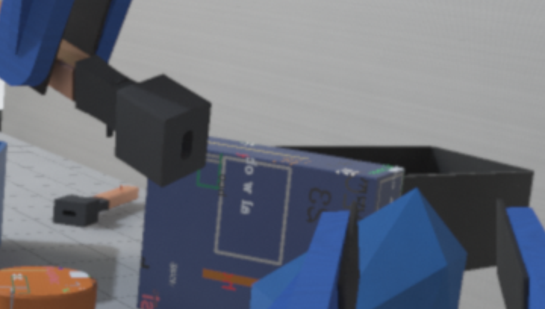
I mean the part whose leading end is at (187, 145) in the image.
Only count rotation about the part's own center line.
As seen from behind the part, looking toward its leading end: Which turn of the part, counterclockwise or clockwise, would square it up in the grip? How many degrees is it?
counterclockwise, 19°
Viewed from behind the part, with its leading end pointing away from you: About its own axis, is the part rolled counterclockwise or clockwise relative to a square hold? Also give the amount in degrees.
clockwise, 19°
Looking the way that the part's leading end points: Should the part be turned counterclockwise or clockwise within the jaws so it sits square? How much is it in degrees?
counterclockwise, 19°
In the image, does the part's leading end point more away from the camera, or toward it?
toward
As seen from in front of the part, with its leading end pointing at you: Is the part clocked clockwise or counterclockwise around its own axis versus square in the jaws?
counterclockwise
